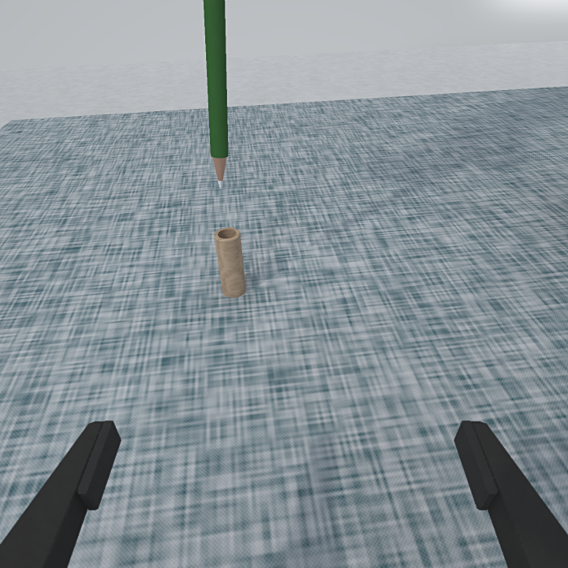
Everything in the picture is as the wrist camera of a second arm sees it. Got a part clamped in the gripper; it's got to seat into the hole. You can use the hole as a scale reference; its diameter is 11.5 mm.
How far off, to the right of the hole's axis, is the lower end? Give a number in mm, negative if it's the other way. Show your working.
Lower end at (220, 187), hole at (227, 233)
Gap along the axis ≈ 31.1 mm
Pushed straight in, it lands at (226, 234)
Its miss has a component of 0.6 px left
Scale that way ≈ 1.64 px/mm
Offset = 0.6 / 1.64 = 0.4 mm
Answer: -0.4
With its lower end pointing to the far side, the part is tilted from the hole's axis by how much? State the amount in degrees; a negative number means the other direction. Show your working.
If it were straight, the part would be seen about 65° from end-on
It's seen about 67° from end-on
Its top leans 67 - 65 = 2° to the far side, so its lower end points to the near side
Answer: -2
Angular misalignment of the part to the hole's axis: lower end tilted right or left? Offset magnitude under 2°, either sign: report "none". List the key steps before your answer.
Lower end at (220, 187)
50 mm back along its center line: (217, 93)
If it were straight, that would be at (208, 94)
The difference has a component of 8.8 px right
At about 2.02 px/mm, that's 8.8 / 2.02 = 4.4 mm
Its top leans asin(4.4 / 50) = 5° that way, so its lower end points left
Answer: Left
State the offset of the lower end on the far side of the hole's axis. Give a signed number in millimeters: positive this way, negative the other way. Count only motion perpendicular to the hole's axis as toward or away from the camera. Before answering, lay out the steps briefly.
Lower end at (220, 187), hole at (227, 233)
Gap along the axis ≈ 31.1 mm
Pushed straight in, it lands at (226, 234)
Its miss has a component of 1.0 px to the near side
Scale that way ≈ 0.84 px/mm
Offset = 1.0 / 0.84 = 1.2 mm
Answer: -1.2
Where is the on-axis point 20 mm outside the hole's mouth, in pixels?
(223, 204)
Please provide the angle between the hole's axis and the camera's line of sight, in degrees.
59°
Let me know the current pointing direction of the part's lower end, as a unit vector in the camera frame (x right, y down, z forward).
[-0.06, 0.81, 0.58]
